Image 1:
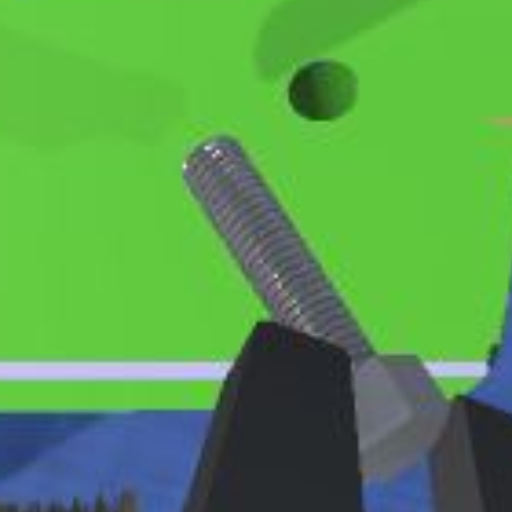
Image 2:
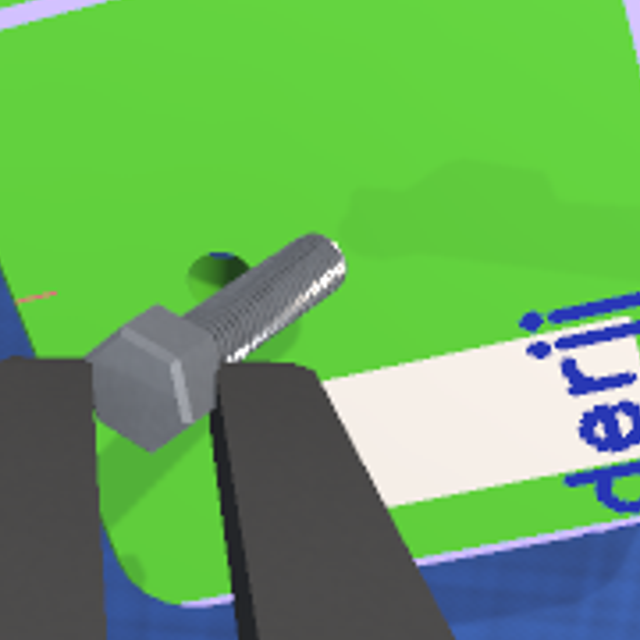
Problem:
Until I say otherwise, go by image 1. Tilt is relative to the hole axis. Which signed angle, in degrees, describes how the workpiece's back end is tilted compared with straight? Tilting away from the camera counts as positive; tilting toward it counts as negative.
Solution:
+22.9°
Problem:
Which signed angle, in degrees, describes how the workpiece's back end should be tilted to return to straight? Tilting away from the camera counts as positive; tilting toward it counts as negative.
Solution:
-22.9°
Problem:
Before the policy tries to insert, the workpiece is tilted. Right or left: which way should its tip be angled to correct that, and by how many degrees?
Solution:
Right, 20.7 degrees
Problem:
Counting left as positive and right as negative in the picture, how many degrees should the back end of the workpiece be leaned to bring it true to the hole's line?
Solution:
20.7°
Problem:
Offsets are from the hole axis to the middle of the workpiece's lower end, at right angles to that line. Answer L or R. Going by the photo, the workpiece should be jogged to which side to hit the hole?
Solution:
R
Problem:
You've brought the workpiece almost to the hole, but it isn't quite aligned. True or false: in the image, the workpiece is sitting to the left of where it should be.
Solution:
True
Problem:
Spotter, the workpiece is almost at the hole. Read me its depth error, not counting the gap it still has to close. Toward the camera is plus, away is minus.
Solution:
-0.7 mm
